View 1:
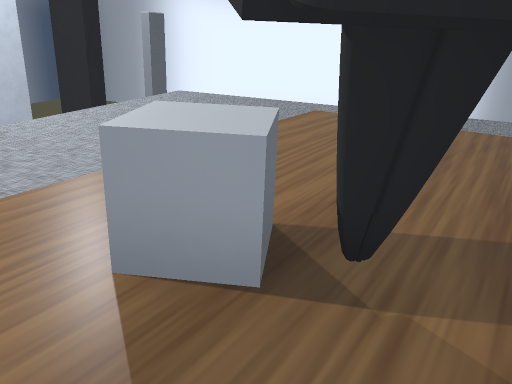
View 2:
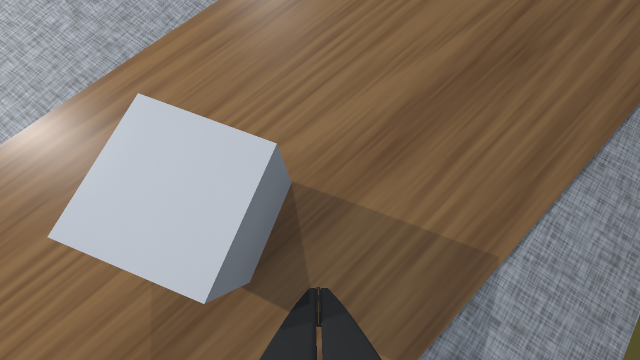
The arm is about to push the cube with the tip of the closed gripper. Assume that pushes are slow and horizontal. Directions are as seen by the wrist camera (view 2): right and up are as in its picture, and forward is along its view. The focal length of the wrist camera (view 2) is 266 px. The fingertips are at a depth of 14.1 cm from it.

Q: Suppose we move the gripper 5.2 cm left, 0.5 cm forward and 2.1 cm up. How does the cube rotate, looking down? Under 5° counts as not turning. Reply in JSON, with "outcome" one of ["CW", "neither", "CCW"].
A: {"outcome": "CW"}

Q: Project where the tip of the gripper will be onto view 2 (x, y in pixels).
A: (223, 251)

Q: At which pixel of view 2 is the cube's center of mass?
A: (202, 202)

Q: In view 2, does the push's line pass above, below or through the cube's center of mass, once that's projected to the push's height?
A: Below it

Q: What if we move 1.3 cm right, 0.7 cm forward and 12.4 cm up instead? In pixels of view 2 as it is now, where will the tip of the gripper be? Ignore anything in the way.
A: (341, 64)

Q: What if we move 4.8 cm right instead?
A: (409, 293)

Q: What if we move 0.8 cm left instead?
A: (304, 293)
